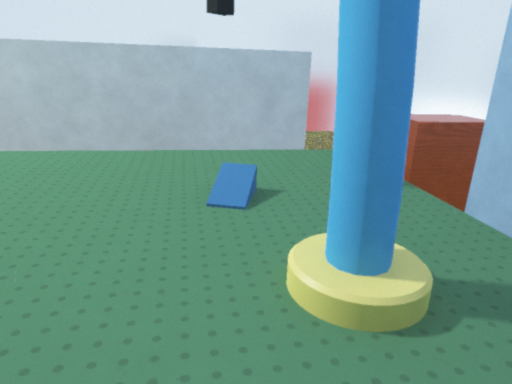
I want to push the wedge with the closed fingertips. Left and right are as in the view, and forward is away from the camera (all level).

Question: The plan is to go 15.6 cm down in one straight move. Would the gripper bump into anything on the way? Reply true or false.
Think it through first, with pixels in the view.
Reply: Path of the gripper's tip: [220, 14] to [219, 152]
Height above the table: 18.8 cm to 3.3 cm
Nothing is in the way.
Answer: false
